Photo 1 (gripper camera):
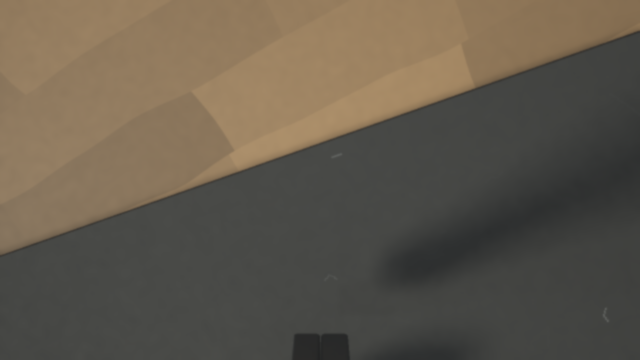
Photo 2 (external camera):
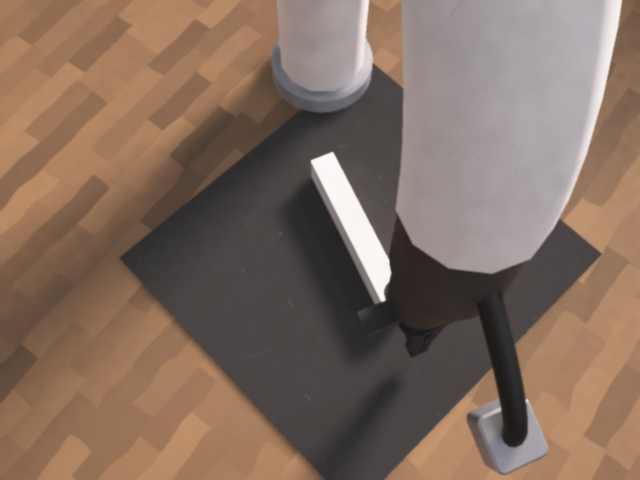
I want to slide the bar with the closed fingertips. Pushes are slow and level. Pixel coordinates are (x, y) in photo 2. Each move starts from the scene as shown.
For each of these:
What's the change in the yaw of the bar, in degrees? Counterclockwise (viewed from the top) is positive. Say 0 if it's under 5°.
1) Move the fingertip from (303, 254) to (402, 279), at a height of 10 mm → 22
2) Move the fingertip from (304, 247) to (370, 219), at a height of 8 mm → -27
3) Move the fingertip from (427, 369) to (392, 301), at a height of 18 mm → 0
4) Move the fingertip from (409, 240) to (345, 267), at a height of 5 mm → -29
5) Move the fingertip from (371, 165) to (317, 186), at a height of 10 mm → 19
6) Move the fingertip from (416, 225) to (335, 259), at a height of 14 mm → -32
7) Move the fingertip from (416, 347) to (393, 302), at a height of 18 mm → 0
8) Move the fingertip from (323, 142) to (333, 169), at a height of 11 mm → 0
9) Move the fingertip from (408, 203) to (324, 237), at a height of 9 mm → 32
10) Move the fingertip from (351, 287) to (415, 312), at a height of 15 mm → 17
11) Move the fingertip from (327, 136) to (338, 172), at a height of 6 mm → 0
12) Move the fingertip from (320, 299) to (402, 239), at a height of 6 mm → 39
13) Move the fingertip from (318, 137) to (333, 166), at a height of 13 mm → 0
